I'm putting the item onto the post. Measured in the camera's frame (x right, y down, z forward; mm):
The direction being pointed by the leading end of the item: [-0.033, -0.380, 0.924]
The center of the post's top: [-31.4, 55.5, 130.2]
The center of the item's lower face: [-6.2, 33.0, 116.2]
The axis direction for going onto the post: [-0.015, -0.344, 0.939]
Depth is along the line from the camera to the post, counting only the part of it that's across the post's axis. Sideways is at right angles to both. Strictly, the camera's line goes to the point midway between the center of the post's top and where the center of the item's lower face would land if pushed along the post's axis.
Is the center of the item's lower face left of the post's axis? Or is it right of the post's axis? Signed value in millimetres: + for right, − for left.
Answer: 19

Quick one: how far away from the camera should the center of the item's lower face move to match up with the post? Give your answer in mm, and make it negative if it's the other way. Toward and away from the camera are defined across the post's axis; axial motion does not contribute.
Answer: 30

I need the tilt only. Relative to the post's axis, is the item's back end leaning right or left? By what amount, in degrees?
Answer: Right, 1°

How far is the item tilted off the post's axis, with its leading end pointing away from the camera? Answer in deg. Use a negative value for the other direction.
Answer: -2
